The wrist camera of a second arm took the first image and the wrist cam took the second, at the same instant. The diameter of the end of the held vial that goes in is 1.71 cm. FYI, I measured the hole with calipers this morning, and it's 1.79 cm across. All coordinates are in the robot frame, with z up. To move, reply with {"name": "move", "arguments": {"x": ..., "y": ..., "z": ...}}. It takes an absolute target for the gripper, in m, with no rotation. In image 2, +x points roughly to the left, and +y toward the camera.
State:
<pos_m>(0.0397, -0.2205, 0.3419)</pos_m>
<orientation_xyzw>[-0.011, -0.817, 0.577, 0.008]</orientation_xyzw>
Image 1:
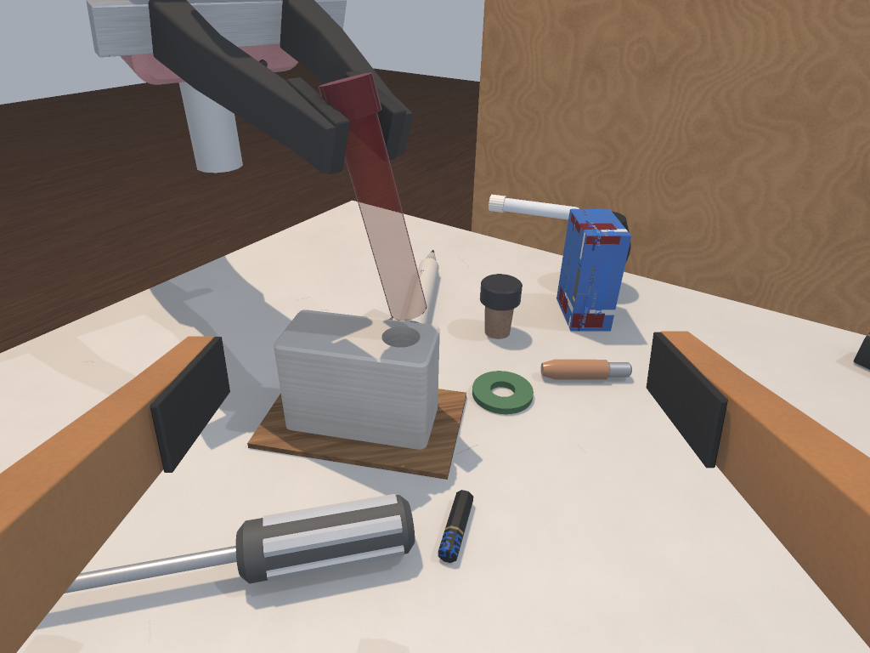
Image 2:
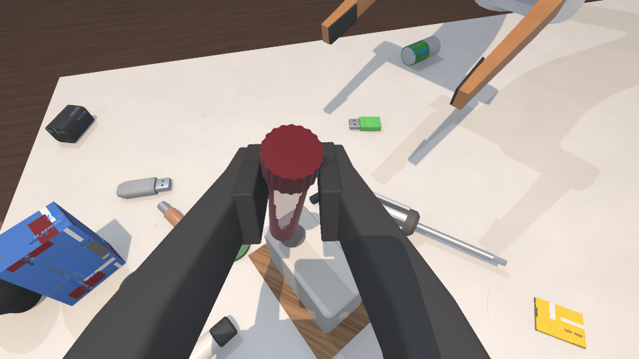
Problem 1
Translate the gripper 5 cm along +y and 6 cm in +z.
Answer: {"name": "move", "arguments": {"x": 0.0397, "y": -0.1705, "z": 0.4019}}

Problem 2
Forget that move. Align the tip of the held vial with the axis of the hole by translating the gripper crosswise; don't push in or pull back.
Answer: {"name": "move", "arguments": {"x": 0.0343, "y": -0.2206, "z": 0.3419}}
